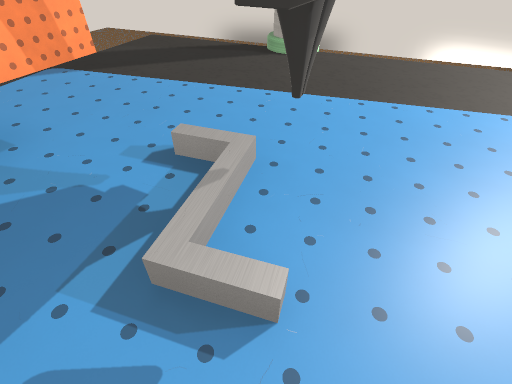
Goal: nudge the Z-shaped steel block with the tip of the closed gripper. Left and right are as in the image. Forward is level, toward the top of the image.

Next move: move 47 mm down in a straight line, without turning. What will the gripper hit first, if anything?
Nothing
